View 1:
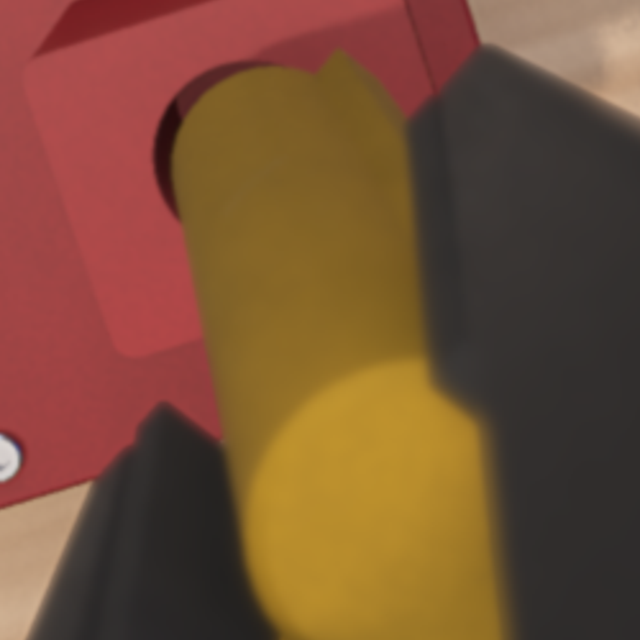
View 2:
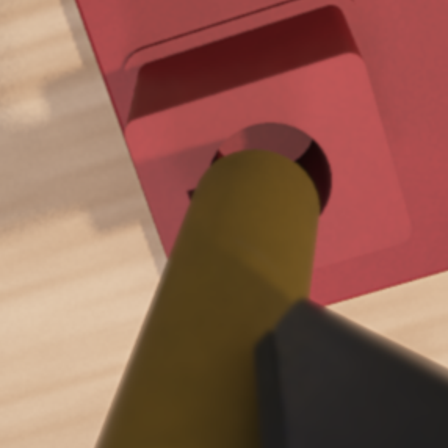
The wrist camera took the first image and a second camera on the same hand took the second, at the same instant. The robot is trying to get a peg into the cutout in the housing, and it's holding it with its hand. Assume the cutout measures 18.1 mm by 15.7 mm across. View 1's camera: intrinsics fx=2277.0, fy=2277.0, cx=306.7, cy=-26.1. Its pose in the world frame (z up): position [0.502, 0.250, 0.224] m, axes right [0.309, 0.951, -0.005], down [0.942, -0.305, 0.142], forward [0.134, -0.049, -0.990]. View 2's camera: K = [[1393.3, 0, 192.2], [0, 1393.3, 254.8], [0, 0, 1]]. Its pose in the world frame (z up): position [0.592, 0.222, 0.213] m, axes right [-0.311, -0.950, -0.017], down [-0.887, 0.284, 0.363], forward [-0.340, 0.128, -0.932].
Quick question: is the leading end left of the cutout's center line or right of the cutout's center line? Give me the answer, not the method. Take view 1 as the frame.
Right

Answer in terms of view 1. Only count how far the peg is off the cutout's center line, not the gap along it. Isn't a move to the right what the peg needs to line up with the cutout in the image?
No

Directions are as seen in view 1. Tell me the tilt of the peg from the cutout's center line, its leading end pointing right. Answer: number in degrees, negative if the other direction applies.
-6

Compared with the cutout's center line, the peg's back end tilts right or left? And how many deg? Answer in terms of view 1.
6° right

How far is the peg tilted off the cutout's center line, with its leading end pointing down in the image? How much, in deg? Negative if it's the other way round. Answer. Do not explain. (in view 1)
0

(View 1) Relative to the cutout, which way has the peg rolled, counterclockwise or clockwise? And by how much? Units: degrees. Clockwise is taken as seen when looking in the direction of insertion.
32° counterclockwise

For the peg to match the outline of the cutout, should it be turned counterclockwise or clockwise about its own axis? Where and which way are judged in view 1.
Clockwise

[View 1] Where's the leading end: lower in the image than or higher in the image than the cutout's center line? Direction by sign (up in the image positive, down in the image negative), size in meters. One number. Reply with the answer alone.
0.001
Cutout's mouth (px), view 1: (250, 157)
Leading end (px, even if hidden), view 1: (272, 163)
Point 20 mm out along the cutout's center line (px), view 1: (242, 219)
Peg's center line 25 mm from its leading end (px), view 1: (306, 247)
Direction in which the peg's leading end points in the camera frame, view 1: [-0.10, -0.14, 0.98]
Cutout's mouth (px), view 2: (269, 182)
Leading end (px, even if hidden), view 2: (256, 208)
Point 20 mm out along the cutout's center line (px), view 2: (275, 238)
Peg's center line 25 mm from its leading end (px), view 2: (236, 287)
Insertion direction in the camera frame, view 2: [0.02, -0.36, 0.93]
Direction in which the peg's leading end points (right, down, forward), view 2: [0.13, -0.36, 0.92]
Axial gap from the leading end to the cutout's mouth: 0.007 m
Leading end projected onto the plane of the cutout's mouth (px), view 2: (254, 190)
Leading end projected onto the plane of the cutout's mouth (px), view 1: (274, 144)

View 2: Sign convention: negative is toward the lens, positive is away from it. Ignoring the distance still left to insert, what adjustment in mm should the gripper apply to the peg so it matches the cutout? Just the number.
-1

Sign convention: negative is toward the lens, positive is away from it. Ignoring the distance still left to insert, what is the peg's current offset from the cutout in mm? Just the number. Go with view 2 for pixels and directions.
1

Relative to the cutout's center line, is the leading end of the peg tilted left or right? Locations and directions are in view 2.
Right

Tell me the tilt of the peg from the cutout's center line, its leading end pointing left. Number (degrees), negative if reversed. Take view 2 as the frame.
-6
